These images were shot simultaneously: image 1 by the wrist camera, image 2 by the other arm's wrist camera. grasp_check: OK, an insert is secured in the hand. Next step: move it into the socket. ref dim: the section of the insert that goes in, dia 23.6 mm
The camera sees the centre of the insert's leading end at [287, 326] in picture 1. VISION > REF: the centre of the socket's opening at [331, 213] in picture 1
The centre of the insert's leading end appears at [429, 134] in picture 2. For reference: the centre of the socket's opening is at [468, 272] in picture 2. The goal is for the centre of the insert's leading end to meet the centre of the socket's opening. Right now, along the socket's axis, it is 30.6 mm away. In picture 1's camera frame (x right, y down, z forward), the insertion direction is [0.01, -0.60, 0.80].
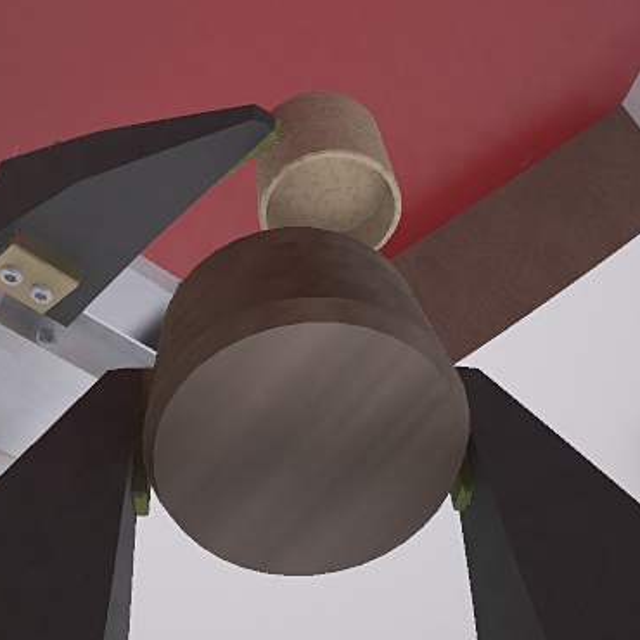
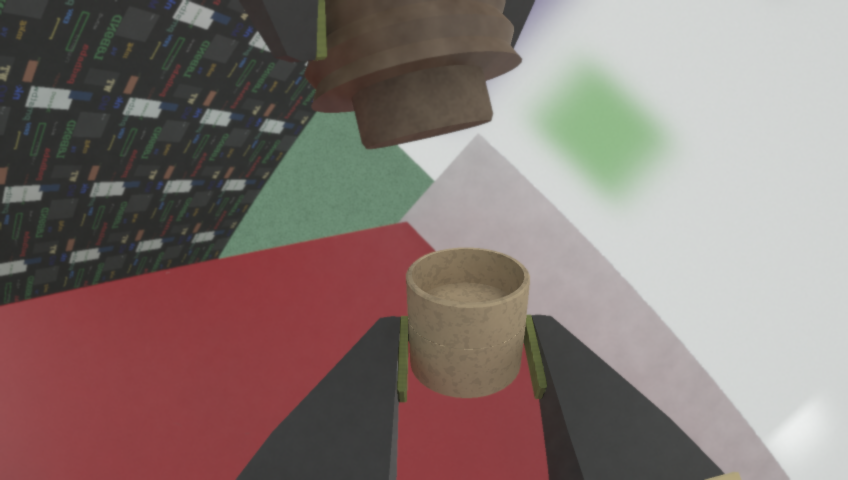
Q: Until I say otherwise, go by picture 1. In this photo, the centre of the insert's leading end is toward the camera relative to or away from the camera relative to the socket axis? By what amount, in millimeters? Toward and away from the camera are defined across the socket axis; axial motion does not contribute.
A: 2 mm toward
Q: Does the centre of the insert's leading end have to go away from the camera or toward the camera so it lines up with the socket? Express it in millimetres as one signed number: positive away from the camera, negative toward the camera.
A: 2
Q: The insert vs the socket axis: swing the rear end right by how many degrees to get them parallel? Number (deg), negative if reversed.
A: -3
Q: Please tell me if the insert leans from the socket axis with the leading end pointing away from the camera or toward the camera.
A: away
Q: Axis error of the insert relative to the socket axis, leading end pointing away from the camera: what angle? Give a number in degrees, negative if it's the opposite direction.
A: 18
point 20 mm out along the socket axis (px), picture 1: [344, 283]
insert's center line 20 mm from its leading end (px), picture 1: [299, 393]
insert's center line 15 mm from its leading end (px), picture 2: [409, 53]
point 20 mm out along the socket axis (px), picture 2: [469, 182]
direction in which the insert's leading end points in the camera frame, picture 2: [0.22, 0.96, 0.17]
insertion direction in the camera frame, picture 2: [0.02, 0.92, 0.40]
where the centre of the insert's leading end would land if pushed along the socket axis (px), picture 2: [431, 288]
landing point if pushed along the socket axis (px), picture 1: [277, 210]
